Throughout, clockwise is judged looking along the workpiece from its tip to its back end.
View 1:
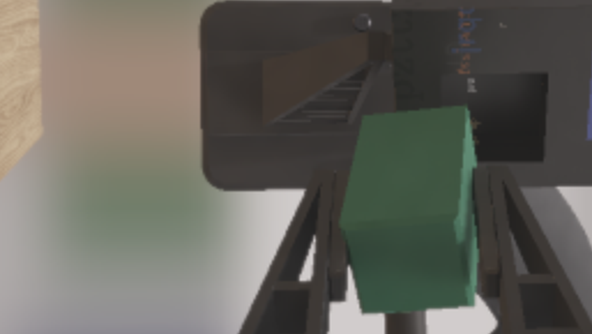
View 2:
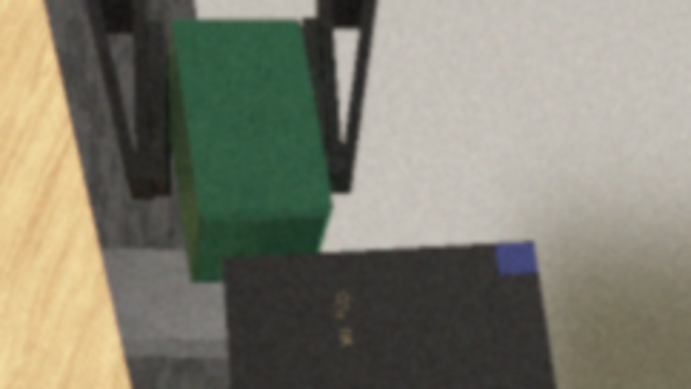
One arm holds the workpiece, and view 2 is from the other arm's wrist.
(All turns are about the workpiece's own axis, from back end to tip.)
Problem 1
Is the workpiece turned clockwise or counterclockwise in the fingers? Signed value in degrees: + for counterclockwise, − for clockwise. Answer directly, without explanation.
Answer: -8
